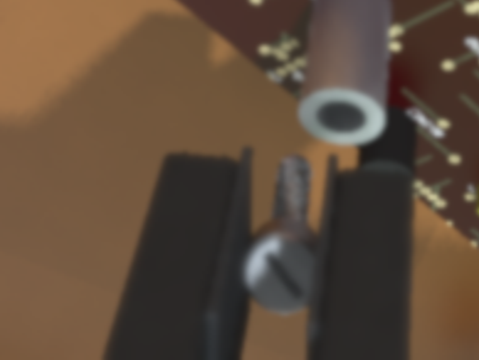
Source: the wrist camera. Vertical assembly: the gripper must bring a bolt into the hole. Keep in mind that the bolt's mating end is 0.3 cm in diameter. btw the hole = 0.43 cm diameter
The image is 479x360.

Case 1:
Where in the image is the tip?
(295, 170)
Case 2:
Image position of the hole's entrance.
(341, 117)
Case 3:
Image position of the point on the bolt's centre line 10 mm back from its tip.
(289, 222)
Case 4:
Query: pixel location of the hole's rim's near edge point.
(343, 100)
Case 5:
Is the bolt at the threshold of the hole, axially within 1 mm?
Yes
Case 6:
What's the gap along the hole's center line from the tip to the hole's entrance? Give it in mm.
0.9 mm
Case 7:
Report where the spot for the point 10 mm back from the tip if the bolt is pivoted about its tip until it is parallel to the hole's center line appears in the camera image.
(280, 284)
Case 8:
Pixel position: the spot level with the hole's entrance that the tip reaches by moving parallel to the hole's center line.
(296, 161)
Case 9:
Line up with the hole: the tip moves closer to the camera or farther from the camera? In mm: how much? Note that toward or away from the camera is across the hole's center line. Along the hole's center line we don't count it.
6.8 mm closer
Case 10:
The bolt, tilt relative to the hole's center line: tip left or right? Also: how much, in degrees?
1 degree left
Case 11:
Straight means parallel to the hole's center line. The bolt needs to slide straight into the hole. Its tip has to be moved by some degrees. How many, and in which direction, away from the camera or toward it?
35 degrees, toward the camera.
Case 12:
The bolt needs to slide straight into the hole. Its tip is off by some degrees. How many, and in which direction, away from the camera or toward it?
35 degrees, away from the camera.
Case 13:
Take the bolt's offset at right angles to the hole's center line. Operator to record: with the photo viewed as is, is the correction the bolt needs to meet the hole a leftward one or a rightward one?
Rightward
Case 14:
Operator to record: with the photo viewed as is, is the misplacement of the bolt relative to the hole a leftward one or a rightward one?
Leftward
